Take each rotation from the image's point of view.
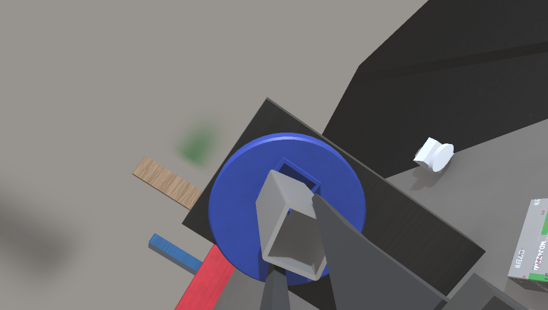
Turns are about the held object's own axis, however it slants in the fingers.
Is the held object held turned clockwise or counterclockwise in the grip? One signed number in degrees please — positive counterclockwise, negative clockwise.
10

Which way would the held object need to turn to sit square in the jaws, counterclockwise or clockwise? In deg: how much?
clockwise, 10 degrees
